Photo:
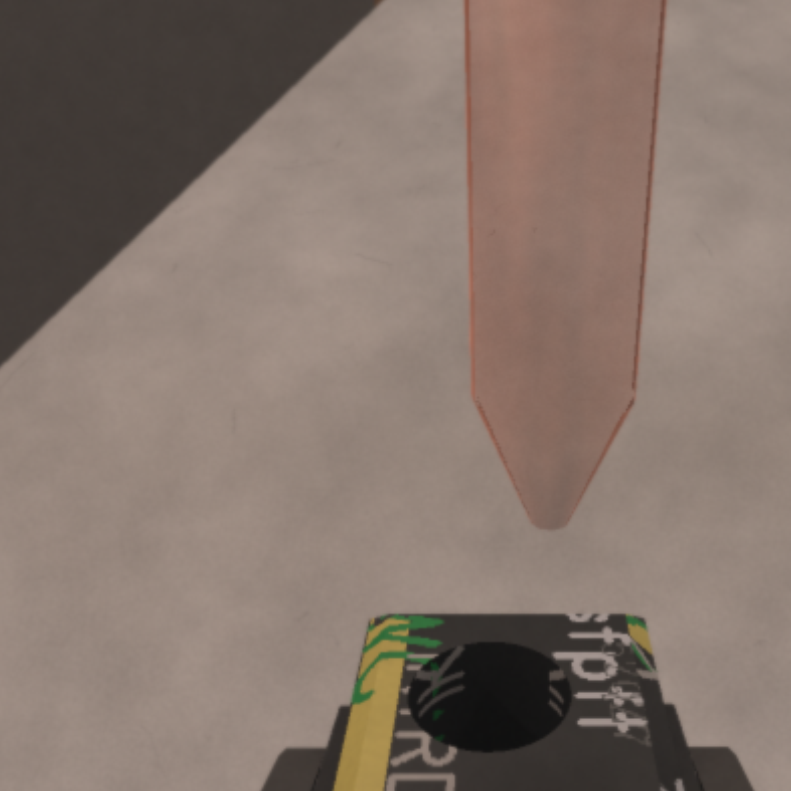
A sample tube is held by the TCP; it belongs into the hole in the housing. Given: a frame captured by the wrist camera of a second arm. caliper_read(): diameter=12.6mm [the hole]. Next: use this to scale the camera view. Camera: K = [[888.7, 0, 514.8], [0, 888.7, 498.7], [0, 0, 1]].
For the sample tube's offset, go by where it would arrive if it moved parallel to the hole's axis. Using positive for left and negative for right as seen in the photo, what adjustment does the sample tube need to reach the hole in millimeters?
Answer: +4 mm
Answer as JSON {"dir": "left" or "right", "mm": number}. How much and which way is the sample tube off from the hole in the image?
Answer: {"dir": "right", "mm": 4}
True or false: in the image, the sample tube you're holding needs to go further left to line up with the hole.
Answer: True
